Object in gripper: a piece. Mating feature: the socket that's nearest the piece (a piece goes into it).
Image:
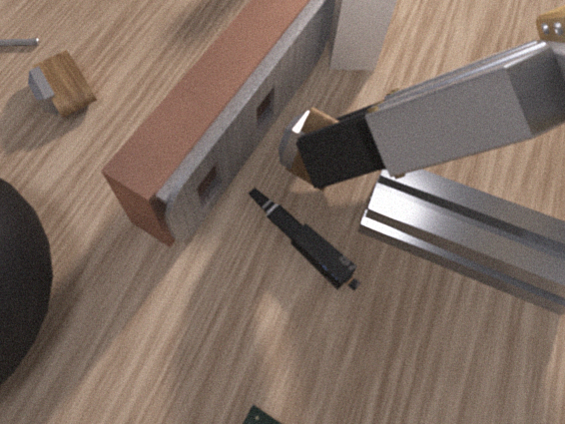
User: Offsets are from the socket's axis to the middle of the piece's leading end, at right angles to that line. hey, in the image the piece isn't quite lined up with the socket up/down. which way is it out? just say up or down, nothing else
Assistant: down

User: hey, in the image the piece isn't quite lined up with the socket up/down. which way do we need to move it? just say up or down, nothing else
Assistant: up

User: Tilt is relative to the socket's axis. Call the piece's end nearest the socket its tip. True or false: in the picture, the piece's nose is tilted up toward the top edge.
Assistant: True

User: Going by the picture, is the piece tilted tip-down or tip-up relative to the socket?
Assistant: tip-up

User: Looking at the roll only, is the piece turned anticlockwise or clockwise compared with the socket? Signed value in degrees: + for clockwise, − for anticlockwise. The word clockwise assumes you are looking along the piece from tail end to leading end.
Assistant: 14

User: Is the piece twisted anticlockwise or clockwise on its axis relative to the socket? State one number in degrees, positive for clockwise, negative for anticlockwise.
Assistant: 14

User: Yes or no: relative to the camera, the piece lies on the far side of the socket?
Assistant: No

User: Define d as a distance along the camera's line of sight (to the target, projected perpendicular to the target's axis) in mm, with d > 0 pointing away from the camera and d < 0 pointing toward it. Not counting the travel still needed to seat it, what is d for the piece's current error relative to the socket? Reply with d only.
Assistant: -3.6

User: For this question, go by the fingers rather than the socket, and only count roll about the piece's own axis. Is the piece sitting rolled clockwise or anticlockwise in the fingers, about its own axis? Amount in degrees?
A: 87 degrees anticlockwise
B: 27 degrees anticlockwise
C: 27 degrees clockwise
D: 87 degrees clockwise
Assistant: B

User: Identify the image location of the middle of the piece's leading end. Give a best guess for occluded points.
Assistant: (286, 133)

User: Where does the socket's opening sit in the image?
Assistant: (265, 111)

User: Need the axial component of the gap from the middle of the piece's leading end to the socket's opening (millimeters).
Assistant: 16.1

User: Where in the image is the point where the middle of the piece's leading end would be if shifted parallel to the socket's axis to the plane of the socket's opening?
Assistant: (259, 119)

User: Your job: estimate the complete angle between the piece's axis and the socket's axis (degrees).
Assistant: 4
